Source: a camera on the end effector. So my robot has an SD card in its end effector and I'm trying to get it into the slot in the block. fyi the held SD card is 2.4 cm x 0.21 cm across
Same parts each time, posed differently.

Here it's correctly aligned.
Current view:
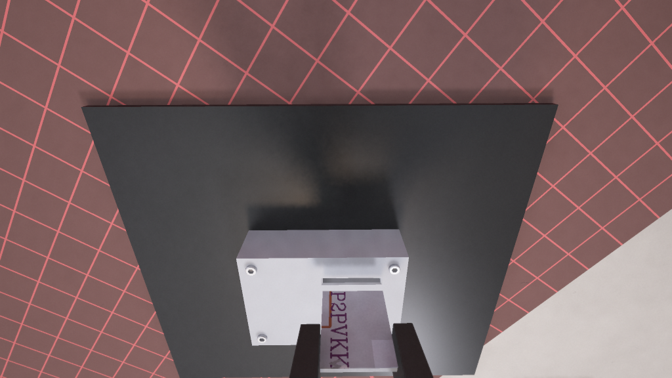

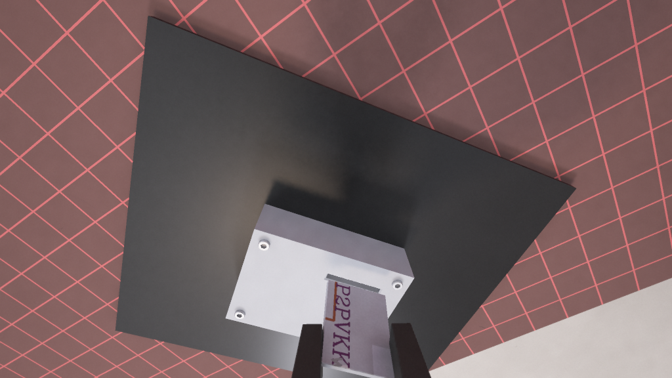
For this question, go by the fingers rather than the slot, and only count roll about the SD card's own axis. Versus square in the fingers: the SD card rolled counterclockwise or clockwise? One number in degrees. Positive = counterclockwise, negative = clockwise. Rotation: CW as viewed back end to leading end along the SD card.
-20
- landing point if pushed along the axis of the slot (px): (355, 275)

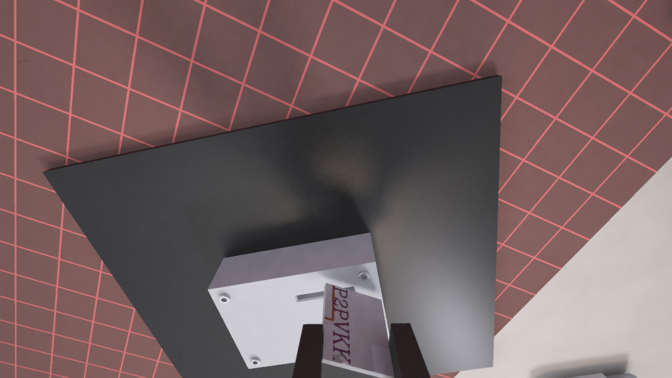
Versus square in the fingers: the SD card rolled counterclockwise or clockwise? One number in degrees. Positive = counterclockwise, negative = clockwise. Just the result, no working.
-22
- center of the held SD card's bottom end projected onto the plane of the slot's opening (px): (352, 288)

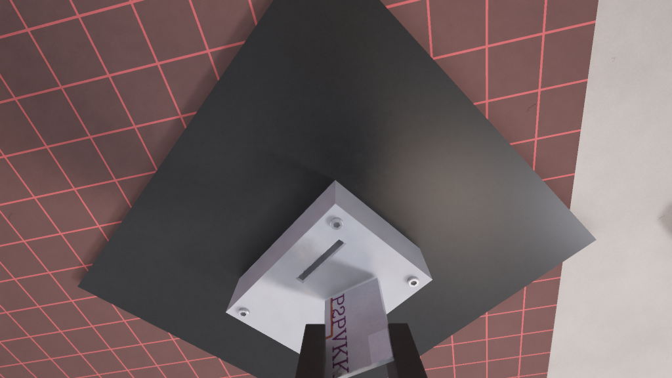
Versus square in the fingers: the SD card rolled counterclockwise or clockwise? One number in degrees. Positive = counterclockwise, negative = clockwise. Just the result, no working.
31
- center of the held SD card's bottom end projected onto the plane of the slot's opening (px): (351, 288)

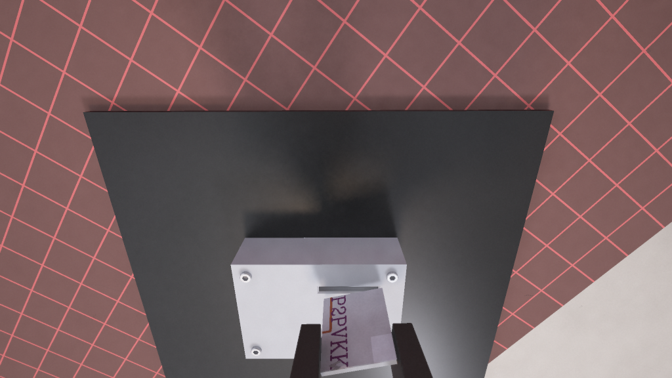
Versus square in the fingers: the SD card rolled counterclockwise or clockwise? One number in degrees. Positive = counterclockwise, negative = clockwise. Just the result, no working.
13
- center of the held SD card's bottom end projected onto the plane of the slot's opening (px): (353, 291)

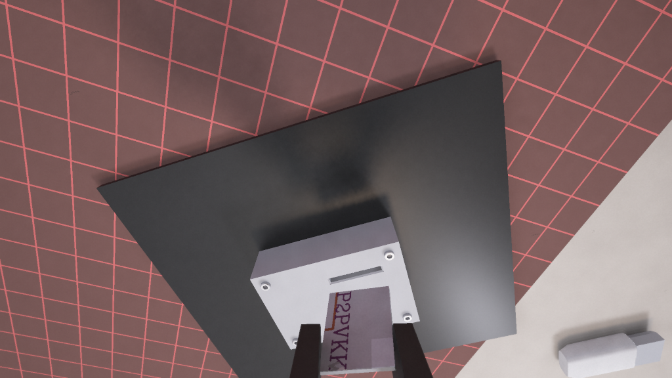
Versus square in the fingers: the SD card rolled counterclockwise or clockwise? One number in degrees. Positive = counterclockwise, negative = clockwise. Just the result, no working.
15
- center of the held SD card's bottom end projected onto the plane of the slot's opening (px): (356, 264)

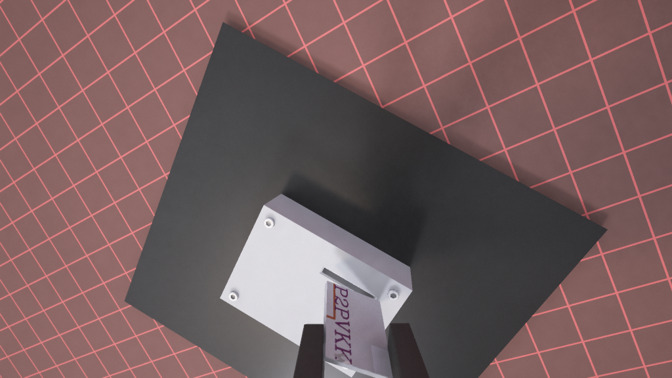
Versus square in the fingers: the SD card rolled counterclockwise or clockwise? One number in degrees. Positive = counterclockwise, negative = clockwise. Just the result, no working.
-28
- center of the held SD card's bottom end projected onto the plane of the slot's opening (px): (354, 287)

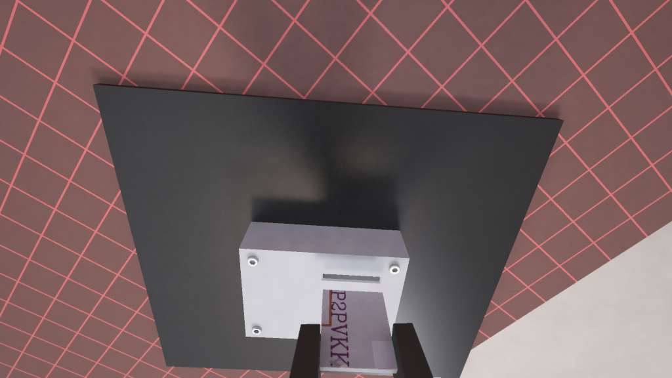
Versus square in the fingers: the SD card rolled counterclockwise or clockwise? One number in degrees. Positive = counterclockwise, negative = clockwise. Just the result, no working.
-5
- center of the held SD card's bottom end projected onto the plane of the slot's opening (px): (351, 278)
